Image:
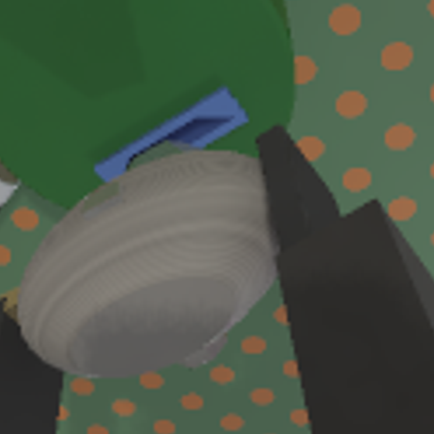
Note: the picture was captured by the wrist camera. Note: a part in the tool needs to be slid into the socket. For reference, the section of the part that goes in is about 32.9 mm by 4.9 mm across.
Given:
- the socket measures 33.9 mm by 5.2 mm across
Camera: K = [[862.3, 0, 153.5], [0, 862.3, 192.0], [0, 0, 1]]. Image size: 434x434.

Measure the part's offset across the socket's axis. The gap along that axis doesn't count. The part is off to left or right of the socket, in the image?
Left

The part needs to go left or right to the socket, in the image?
Right

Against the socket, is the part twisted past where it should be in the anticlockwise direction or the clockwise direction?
clockwise

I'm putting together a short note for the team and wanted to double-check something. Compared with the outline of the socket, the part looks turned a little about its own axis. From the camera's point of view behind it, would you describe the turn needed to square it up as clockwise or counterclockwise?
Counterclockwise

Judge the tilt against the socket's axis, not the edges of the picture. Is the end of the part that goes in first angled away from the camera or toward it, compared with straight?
away

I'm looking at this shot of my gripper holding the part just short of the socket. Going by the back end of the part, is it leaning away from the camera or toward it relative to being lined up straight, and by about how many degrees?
Toward the camera, 5°

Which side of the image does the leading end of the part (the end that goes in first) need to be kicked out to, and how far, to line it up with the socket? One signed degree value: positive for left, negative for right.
-3°
